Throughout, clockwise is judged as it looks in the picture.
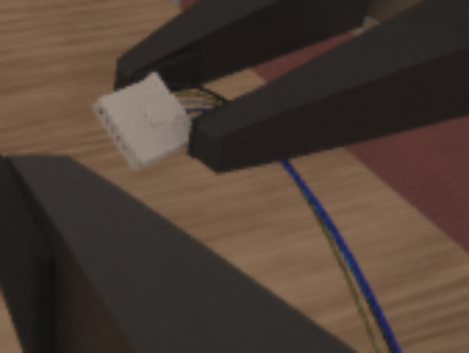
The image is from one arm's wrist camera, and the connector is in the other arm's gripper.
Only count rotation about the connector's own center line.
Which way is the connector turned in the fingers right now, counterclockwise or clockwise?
clockwise
